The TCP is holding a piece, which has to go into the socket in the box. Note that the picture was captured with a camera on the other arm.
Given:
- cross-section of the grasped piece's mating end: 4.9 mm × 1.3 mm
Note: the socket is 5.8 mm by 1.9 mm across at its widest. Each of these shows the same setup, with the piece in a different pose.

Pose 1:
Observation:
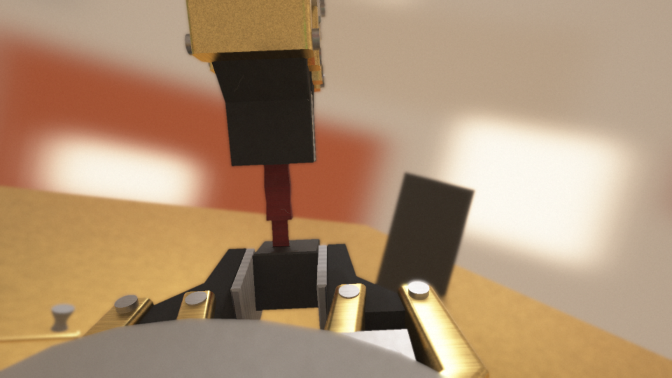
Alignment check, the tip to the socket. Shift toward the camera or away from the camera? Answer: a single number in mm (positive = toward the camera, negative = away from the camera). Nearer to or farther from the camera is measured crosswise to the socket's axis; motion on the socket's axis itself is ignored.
0.0

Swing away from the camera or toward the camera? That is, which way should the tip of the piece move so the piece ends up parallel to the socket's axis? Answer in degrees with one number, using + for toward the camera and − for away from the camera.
0

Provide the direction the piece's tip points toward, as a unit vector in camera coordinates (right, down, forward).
[0.04, 0.99, 0.09]

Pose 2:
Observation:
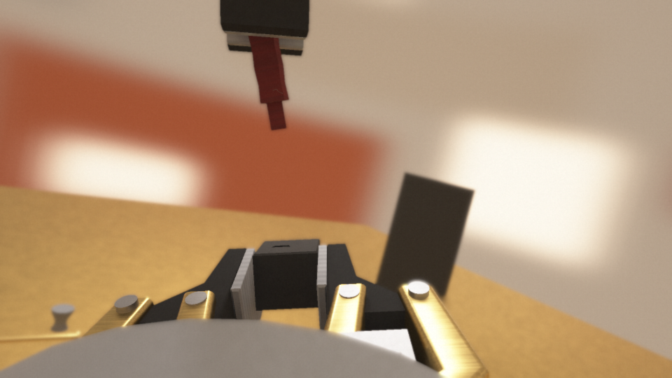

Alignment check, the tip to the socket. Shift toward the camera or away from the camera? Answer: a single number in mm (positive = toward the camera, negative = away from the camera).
+0.6

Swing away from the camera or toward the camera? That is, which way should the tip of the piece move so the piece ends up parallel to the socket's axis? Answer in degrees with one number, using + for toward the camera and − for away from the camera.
+4

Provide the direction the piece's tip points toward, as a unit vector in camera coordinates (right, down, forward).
[0.15, 0.97, 0.17]

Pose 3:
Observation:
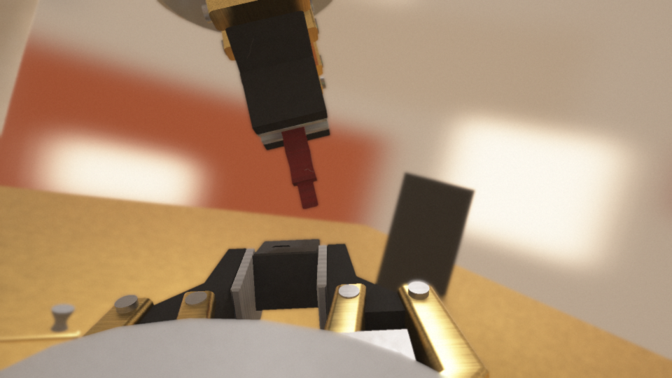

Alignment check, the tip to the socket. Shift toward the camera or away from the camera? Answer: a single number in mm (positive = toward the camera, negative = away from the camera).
-1.4

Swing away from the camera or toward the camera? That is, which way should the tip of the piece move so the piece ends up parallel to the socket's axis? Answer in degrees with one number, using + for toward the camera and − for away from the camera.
-20

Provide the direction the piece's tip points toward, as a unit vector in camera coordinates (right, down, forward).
[0.23, 0.94, -0.23]

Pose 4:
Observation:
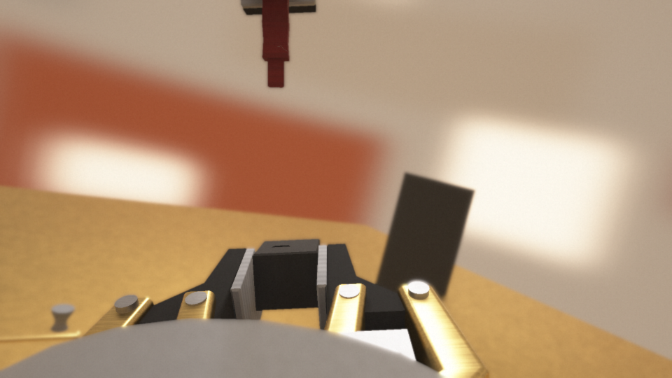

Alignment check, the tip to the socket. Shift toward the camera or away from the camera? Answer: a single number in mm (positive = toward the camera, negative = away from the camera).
+1.1

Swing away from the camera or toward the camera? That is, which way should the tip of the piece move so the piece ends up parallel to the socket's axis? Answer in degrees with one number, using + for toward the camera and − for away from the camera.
-1

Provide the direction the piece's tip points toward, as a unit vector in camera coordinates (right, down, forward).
[0.00, 1.00, 0.07]
